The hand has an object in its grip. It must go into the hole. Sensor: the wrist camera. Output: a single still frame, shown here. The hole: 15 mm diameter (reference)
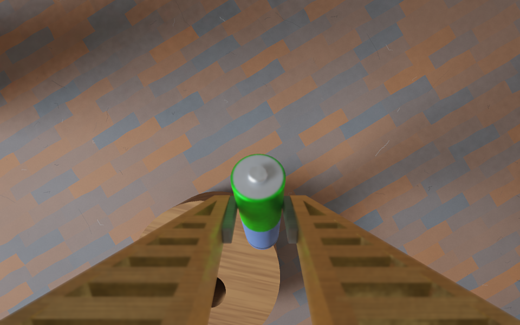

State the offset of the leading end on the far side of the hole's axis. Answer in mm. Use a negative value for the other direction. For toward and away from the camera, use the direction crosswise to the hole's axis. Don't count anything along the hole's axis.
-33.3

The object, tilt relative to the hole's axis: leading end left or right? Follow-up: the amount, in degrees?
right, 9°

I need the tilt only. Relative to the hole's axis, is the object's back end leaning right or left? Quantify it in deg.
left, 9°

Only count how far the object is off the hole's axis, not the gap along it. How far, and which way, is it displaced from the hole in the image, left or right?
16.0 mm right

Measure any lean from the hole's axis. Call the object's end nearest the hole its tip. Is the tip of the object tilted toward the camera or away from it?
away

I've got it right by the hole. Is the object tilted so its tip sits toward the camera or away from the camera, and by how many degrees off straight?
Tip away from the camera, 33°
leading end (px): x=262, y=232
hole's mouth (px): x=209, y=291
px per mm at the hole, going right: 2.2
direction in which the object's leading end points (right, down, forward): [0.03, 0.54, 0.84]
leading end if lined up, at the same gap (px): x=207, y=296
